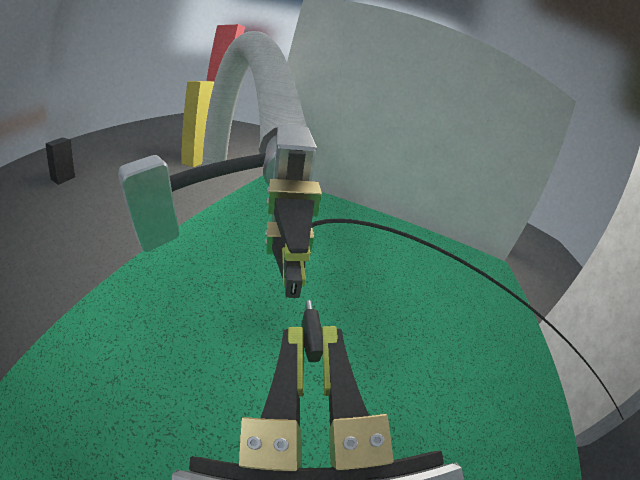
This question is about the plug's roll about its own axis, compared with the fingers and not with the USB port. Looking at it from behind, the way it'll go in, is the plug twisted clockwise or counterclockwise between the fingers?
clockwise
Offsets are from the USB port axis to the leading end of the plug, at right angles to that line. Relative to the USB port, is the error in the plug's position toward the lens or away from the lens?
Away from the lens
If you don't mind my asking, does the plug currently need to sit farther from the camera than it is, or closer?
closer
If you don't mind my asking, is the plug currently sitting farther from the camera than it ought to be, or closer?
farther
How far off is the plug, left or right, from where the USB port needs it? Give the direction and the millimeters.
5.8 mm right
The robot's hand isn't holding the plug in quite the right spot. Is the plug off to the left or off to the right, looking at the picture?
It's off to the right.
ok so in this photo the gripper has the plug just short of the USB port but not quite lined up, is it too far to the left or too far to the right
too far to the right
